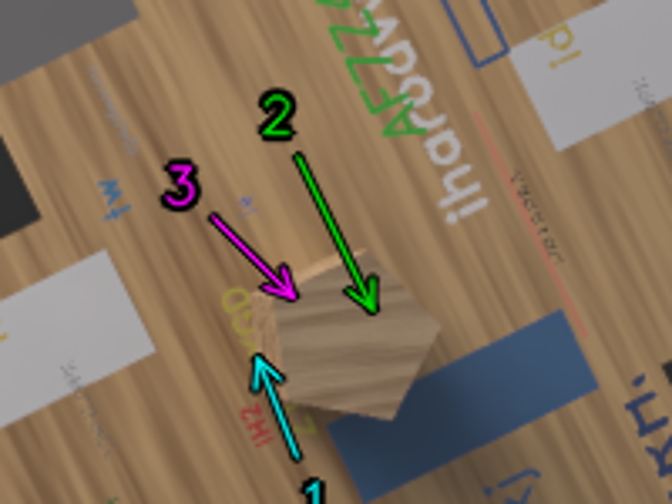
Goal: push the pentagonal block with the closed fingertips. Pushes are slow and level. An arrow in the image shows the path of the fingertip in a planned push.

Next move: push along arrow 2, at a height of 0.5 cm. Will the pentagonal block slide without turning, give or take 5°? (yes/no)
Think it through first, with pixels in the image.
The push goes from (297, 156) to (372, 309).
In the image, it goes mostly down.
The center of mass is at (336, 336). Projected to the push's height, it's at (325, 334).
The push's line passes right of the center of mass.
Pushing down, right of the center of mass, turns it clockwise.
Answer: no
